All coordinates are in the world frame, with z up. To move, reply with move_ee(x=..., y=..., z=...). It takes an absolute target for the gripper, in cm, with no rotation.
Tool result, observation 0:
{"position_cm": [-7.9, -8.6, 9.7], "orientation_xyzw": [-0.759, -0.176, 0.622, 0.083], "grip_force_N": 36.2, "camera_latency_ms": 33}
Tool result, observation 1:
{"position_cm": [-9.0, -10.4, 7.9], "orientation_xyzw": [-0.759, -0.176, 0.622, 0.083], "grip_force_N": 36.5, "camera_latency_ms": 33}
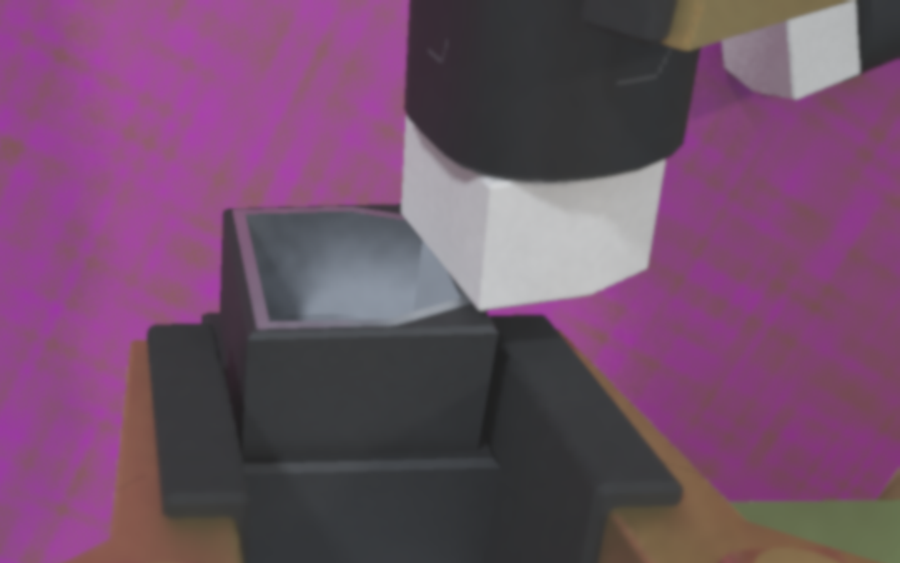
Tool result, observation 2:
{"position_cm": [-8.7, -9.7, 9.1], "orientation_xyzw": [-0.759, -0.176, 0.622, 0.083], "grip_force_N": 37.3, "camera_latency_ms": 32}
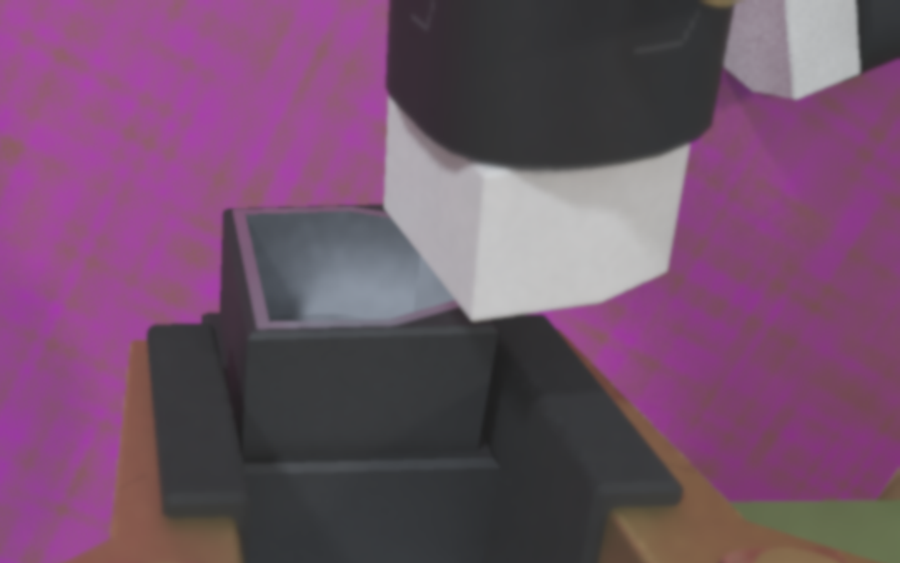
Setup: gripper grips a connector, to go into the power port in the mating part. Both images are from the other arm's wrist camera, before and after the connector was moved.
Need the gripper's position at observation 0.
[-7.9, -8.6, 9.7]

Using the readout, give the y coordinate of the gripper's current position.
-9.7
